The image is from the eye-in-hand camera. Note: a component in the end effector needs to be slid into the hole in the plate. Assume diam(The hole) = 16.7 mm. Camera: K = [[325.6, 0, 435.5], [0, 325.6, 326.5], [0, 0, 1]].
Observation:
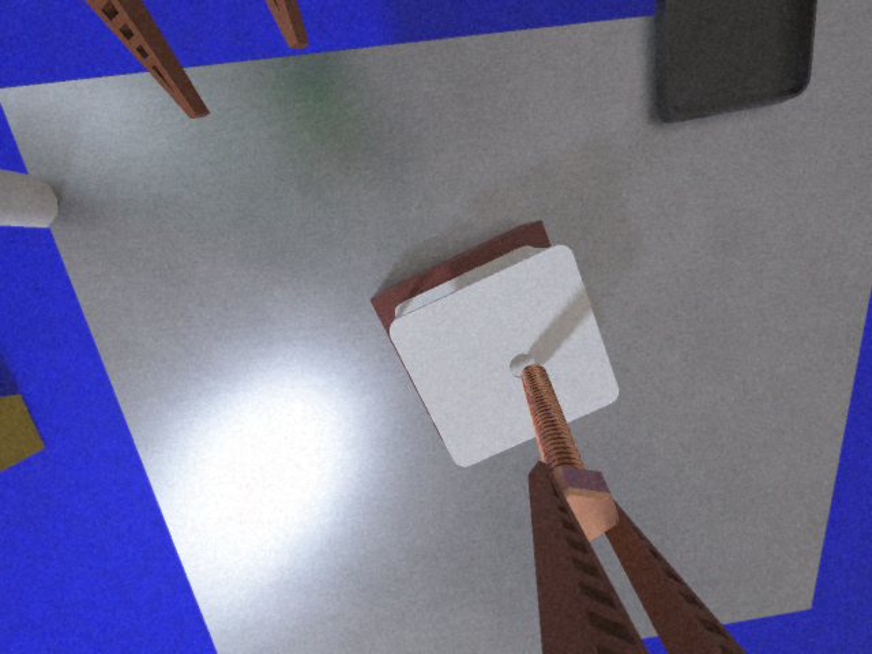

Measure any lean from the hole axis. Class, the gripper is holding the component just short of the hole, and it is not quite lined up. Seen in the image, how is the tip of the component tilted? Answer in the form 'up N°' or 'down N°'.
up 11°
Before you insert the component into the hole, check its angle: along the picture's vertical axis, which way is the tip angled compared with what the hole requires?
Up
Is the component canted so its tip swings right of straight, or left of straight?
Right
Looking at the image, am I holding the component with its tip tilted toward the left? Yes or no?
No
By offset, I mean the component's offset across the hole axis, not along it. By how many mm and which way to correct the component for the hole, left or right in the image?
3 mm left
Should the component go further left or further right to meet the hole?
left
